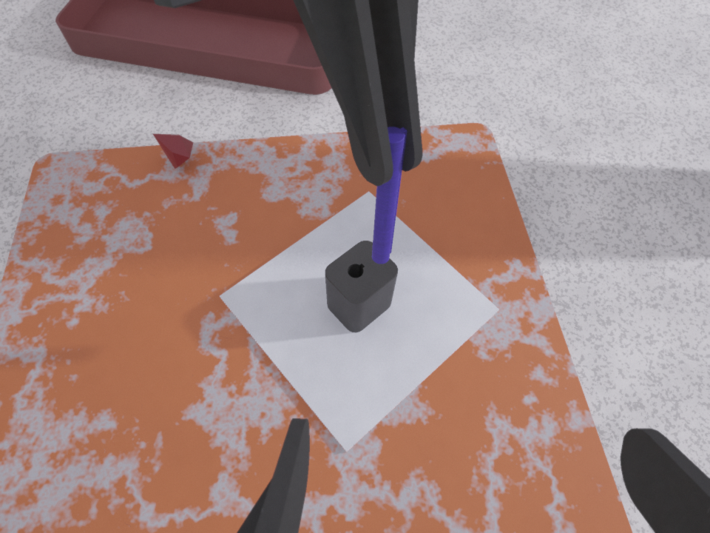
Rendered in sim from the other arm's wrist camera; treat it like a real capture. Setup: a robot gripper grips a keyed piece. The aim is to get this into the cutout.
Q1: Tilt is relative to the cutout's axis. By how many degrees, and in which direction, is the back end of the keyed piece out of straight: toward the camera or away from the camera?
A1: 5°, away from the camera

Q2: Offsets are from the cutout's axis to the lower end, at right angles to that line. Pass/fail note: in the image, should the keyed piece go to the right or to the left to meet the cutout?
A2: To the left

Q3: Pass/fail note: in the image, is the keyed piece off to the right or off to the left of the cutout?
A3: Off to the right

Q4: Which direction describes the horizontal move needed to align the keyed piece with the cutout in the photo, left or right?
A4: Left

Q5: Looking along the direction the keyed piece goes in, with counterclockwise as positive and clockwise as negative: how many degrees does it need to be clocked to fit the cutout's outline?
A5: 6°

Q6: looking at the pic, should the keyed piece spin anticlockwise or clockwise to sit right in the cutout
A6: anticlockwise

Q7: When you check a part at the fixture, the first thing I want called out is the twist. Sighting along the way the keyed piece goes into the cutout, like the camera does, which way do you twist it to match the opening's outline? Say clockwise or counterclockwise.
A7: counterclockwise

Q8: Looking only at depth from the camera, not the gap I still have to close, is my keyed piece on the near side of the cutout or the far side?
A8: It's on the near side.
